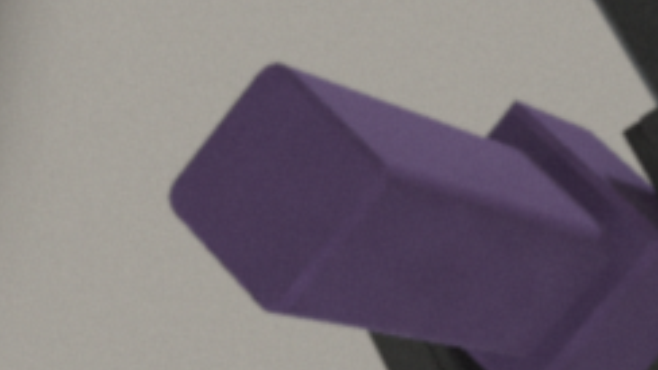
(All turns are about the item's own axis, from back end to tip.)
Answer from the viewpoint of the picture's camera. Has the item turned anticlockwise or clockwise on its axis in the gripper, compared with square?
anticlockwise

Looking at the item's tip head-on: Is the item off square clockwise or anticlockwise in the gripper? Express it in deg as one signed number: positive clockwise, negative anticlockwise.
-18

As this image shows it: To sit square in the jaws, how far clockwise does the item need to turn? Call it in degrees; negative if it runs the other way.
18

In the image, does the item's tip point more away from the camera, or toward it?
toward
